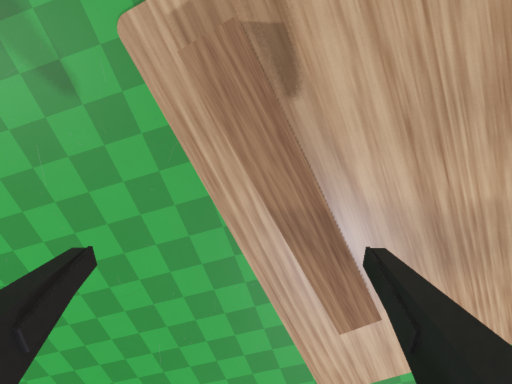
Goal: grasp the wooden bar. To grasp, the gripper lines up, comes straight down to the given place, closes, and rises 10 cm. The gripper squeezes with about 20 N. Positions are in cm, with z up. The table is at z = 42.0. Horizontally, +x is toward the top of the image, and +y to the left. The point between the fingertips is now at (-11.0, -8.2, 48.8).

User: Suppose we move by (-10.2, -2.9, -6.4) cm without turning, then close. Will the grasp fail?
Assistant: Yes.

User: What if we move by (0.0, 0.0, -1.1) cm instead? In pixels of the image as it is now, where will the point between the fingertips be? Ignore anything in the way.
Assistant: (231, 240)

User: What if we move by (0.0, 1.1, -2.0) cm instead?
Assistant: (207, 227)

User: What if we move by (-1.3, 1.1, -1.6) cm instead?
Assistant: (207, 258)
